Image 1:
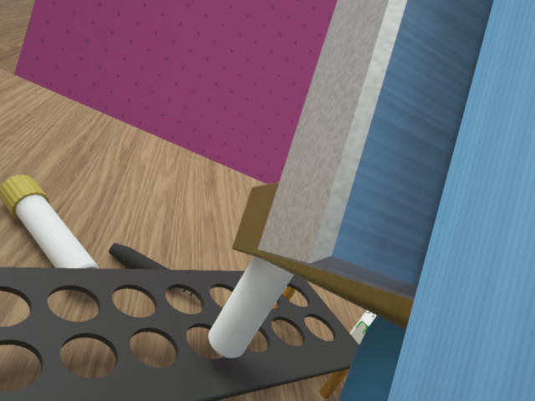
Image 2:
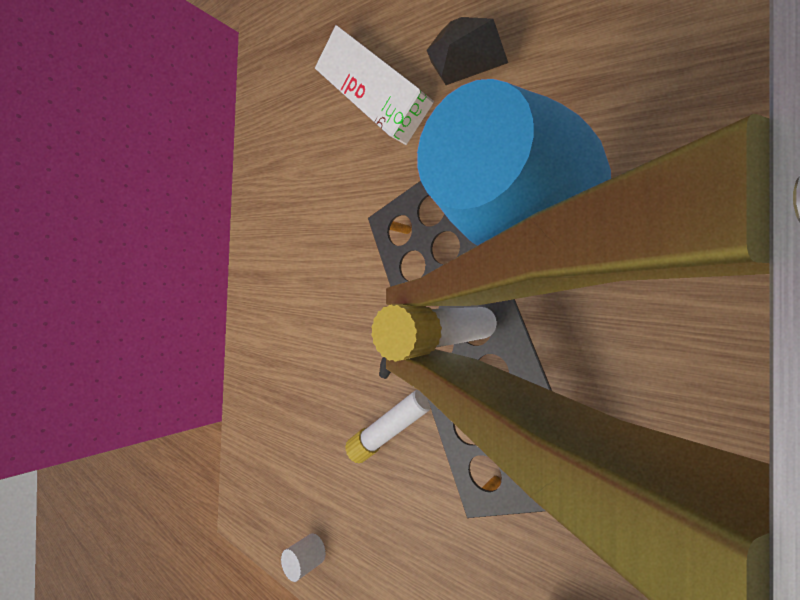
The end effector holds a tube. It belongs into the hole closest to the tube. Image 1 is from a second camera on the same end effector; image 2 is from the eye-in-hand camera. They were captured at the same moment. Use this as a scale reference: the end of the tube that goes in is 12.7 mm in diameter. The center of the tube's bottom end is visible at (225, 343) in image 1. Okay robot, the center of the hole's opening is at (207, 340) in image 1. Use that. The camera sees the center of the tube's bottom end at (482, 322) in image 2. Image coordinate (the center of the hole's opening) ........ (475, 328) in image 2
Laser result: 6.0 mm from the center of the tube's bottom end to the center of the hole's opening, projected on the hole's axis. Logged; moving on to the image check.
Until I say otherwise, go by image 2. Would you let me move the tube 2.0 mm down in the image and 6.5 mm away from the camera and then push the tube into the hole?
Yes. It's already straight, so go ahead.
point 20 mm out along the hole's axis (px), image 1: (233, 296)
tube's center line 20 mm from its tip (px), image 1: (253, 297)
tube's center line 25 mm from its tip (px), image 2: (453, 325)
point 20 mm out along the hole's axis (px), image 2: (453, 331)
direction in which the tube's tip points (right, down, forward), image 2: [0.59, 0.00, 0.81]
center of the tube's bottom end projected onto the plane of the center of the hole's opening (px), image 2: (488, 321)
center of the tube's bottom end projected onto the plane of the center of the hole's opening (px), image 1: (217, 356)

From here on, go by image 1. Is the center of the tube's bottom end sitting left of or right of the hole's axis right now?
right

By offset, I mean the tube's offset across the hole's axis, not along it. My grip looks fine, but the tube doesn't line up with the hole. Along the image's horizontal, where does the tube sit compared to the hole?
To the right of it.
